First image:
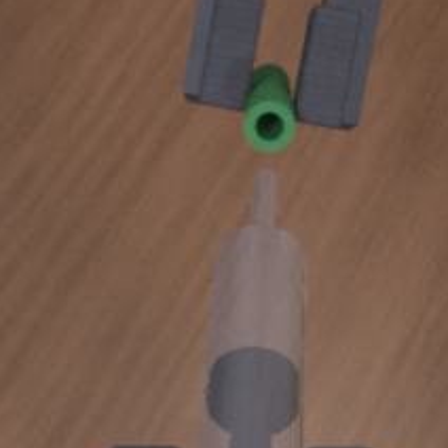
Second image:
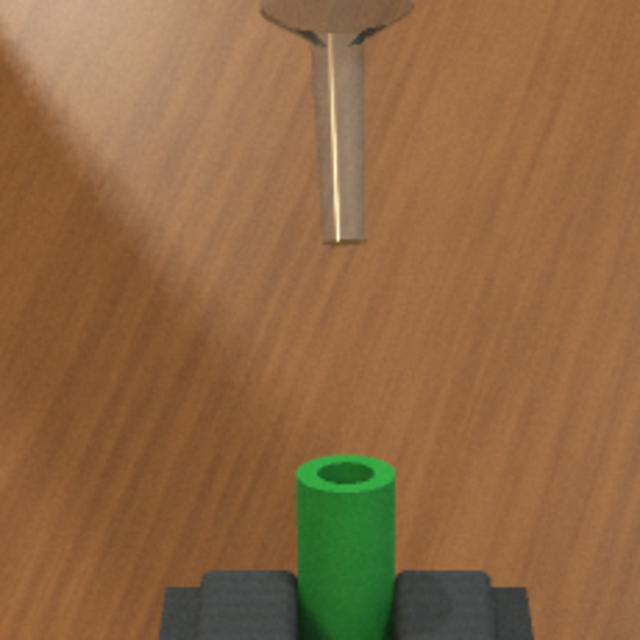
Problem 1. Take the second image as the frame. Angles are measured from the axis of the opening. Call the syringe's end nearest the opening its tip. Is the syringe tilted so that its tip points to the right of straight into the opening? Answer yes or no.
yes
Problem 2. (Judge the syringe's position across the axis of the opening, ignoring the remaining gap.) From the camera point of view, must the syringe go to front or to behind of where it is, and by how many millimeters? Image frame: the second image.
To front, 4.7 mm
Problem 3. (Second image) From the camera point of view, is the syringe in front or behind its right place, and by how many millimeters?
Behind, 4.7 mm
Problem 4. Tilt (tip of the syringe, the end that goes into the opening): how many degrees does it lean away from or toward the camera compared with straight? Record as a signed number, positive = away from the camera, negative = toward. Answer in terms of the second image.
-22°
